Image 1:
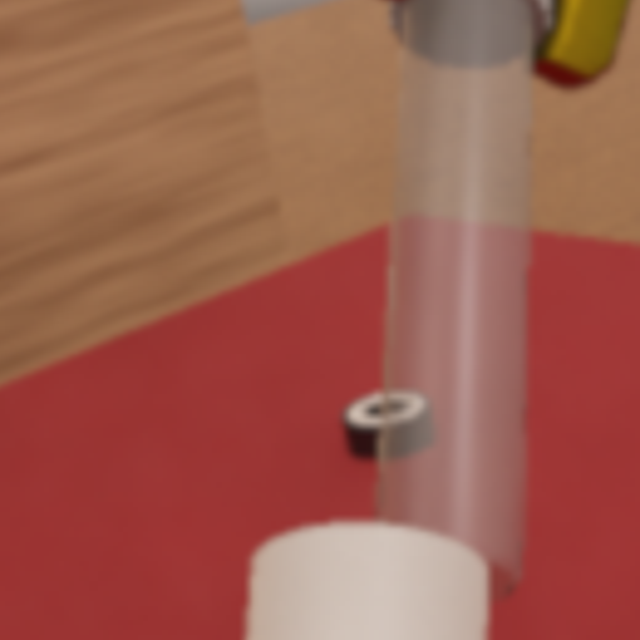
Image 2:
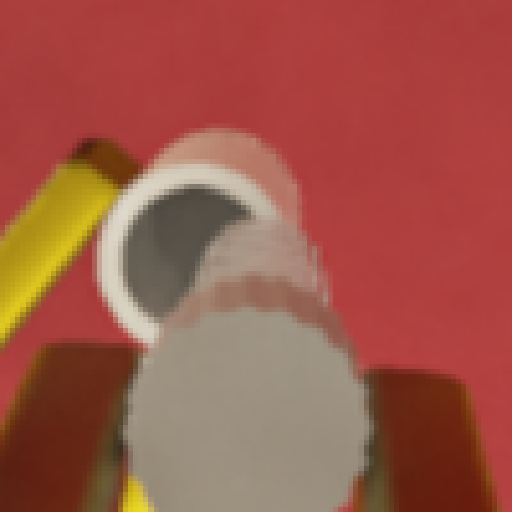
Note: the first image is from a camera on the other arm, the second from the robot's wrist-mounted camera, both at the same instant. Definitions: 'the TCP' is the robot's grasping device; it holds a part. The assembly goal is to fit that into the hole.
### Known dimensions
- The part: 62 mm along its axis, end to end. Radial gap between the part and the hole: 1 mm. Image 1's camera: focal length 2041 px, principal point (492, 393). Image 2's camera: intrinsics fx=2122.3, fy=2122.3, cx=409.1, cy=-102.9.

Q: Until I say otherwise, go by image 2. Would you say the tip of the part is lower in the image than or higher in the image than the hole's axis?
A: Lower
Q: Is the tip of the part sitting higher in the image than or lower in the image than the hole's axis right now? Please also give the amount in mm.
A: 1.5 mm lower
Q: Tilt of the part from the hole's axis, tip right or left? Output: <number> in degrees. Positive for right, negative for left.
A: -2
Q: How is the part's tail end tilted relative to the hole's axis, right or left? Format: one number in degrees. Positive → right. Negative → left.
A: 2
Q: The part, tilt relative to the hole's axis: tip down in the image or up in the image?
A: Down
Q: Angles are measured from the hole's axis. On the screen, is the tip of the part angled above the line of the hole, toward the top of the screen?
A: No
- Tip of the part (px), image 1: (447, 582)
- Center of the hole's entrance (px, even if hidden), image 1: (370, 570)
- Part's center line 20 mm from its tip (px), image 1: (457, 326)
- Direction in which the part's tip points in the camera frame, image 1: [-0.02, 0.87, -0.49]
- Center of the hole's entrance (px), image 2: (194, 259)
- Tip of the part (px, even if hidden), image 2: (262, 278)
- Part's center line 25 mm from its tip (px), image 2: (257, 324)
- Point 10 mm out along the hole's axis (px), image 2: (184, 278)
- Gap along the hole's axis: 0.3 mm
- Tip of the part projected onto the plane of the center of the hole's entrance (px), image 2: (262, 277)
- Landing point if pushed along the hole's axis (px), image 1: (447, 587)
